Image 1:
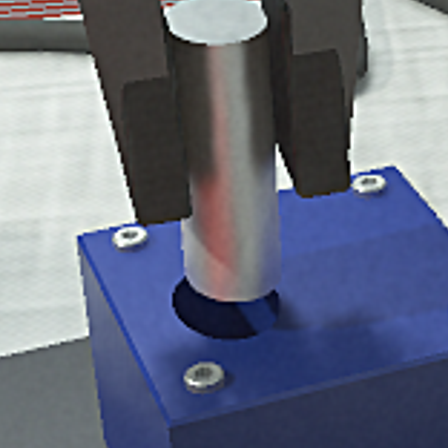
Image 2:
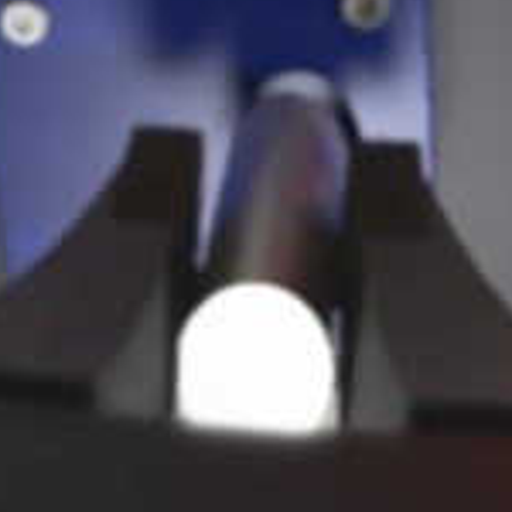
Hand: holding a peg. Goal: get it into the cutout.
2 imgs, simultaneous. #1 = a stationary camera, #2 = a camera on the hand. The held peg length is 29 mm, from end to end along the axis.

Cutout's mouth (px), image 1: (226, 301)
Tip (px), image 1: (233, 269)
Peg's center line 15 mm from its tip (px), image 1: (224, 144)
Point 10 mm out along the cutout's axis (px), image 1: (218, 223)
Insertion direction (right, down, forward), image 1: [0.06, 0.89, 0.45]
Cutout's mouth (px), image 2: (300, 156)
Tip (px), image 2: (286, 169)
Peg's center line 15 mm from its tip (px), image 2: (271, 264)
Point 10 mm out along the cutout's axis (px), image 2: (296, 209)
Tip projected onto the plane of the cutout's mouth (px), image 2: (288, 146)
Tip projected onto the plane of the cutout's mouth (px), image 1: (236, 304)

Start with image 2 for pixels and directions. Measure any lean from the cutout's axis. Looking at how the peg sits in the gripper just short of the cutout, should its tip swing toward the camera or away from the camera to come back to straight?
Its tip should swing 3° away from the camera.

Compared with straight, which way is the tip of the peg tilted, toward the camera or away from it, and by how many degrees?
Toward the camera, 3°

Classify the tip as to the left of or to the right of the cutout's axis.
Left

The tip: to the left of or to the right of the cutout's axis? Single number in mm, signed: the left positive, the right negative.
1.1

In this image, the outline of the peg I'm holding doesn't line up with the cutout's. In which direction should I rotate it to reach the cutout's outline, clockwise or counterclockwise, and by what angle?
Counterclockwise, 7°.

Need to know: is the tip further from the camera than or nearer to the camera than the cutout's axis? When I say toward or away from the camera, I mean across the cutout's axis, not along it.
Nearer

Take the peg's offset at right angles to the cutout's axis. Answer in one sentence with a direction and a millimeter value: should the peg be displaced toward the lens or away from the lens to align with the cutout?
It should be displaced 0.9 mm away from the lens.

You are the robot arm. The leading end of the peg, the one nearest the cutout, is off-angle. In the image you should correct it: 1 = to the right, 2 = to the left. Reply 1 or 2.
2

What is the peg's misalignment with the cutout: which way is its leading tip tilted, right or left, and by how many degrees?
Right, 2 degrees
